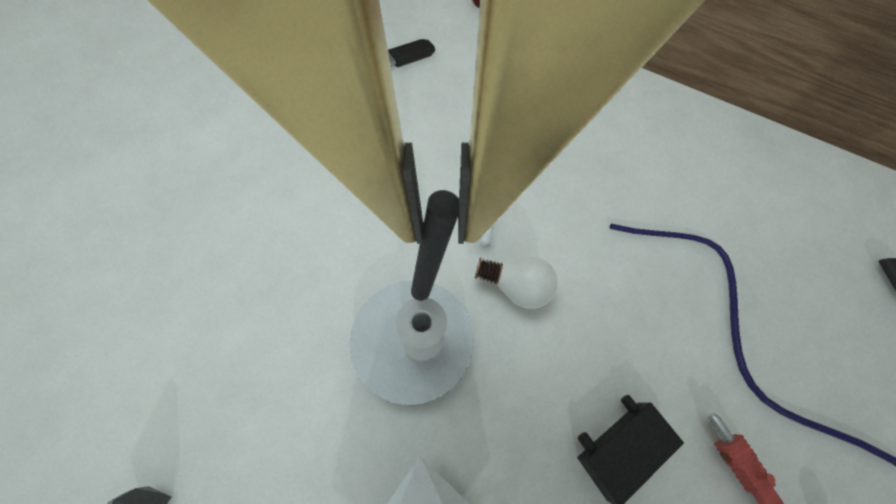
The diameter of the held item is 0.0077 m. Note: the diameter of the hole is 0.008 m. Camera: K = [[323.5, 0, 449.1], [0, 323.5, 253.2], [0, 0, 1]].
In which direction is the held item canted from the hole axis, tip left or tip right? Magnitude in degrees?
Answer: left, 6°
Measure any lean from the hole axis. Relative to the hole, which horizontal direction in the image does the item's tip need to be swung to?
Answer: Right
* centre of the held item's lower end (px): (420, 291)
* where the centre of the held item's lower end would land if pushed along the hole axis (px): (420, 297)
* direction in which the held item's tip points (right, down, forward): [-0.17, 0.43, 0.89]
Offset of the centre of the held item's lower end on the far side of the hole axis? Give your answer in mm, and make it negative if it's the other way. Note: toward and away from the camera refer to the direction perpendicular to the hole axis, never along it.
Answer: +10
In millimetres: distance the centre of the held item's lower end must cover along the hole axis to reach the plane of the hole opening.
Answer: Unclear when looking along the axis: probably 0 to 10 mm. A look from the side would settle it.
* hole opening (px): (421, 321)
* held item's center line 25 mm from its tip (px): (427, 266)
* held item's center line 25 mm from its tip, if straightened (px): (419, 265)
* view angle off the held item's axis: 19°
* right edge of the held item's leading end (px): (430, 290)
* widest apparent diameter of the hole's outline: 20 px
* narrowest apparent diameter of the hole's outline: 20 px
